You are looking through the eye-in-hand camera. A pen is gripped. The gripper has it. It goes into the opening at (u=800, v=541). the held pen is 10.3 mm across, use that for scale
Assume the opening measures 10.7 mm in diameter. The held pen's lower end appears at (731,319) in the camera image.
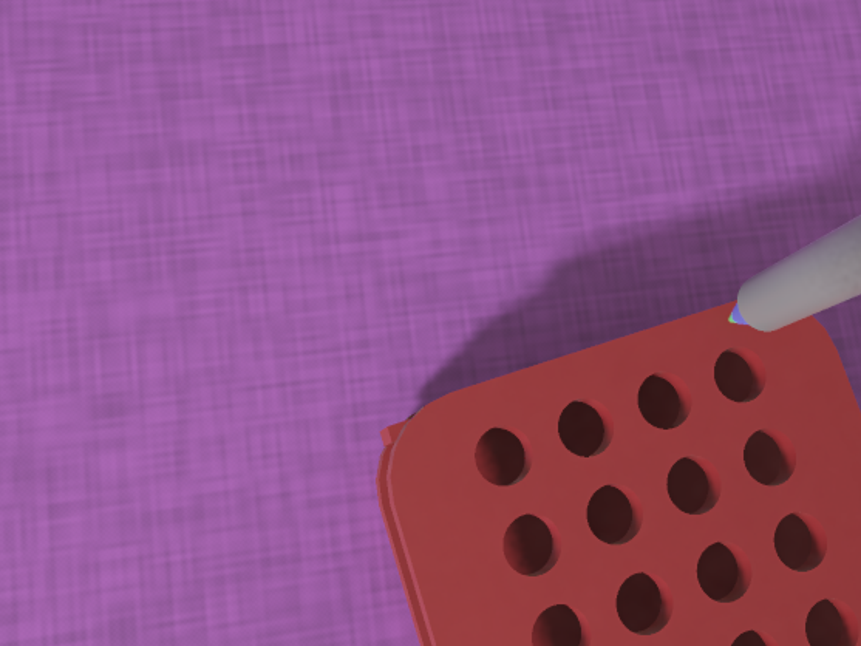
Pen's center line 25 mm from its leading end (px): (777,296)
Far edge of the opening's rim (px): (826,536)
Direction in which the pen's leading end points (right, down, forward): [-0.16, 0.27, 0.95]
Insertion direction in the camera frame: [-0.22, 0.27, 0.94]
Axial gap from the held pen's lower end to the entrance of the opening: 0.000 m
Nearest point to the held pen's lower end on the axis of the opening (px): (801,541)
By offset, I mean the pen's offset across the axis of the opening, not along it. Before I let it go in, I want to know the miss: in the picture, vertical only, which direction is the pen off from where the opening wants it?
Up
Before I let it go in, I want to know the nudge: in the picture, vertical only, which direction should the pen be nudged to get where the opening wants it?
Down
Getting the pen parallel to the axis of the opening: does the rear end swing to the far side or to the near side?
Far side
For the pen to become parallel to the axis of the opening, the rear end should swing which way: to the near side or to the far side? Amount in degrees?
Far side, 4 degrees
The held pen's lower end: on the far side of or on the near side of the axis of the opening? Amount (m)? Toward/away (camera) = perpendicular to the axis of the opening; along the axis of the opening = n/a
Near side, 0.004 m
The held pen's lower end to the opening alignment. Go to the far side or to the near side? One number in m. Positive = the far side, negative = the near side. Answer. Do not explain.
0.004
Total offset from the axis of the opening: 0.043 m
